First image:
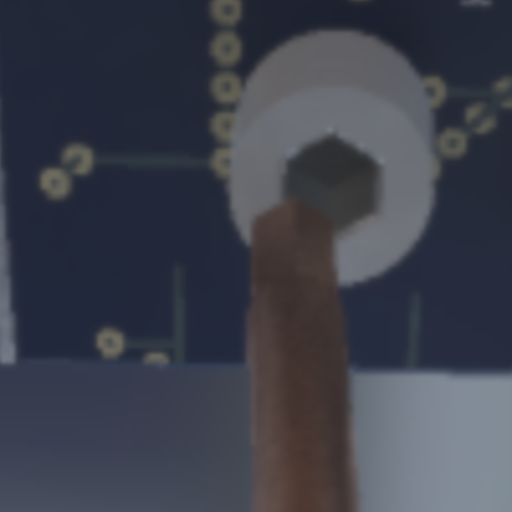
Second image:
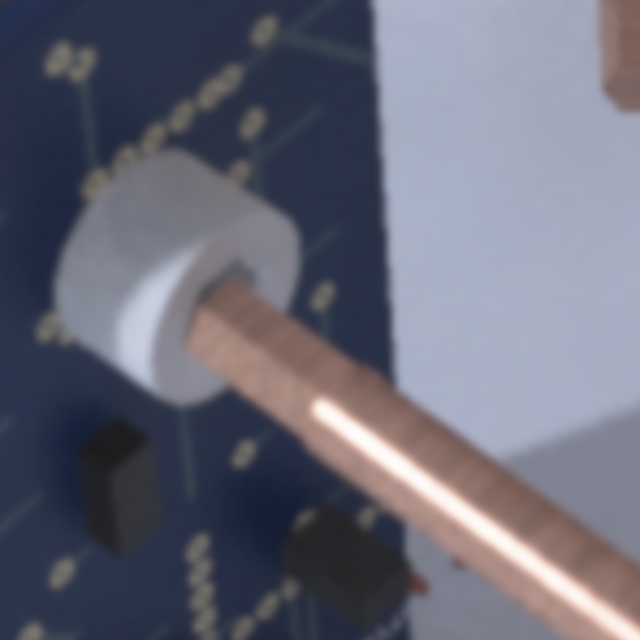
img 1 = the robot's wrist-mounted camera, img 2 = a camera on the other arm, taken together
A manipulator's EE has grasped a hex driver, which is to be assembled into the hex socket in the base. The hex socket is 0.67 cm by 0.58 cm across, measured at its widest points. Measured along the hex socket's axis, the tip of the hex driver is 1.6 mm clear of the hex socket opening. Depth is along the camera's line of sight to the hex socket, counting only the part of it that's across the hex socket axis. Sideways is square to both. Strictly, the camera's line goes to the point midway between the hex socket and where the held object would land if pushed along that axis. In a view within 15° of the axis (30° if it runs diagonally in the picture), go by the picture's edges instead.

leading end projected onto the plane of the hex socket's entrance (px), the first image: [292, 225]
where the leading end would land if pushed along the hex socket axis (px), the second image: [194, 304]
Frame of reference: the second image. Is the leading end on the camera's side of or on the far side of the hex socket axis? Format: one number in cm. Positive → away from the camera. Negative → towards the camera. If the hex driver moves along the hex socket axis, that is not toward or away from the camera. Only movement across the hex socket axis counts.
-0.33
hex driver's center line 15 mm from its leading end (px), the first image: [298, 363]
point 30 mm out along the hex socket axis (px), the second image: [614, 569]
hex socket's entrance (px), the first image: [331, 189]
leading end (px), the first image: [291, 238]
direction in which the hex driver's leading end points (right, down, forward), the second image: [-0.73, -0.45, 0.52]
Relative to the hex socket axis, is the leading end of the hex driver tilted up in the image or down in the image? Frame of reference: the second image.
up
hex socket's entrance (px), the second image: [225, 308]
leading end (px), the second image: [214, 317]
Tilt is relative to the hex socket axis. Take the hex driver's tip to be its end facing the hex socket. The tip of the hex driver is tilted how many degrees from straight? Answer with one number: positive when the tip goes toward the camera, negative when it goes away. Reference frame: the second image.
+3°
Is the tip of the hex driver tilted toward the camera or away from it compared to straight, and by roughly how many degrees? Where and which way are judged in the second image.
Toward the camera, 3°
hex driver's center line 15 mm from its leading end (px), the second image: [404, 456]
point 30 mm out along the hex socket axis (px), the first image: [319, 452]
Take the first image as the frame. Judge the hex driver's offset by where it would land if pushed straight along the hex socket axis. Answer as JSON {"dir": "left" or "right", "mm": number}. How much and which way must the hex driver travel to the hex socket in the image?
{"dir": "right", "mm": 2.3}
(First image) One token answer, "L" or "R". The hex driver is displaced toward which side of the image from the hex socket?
L
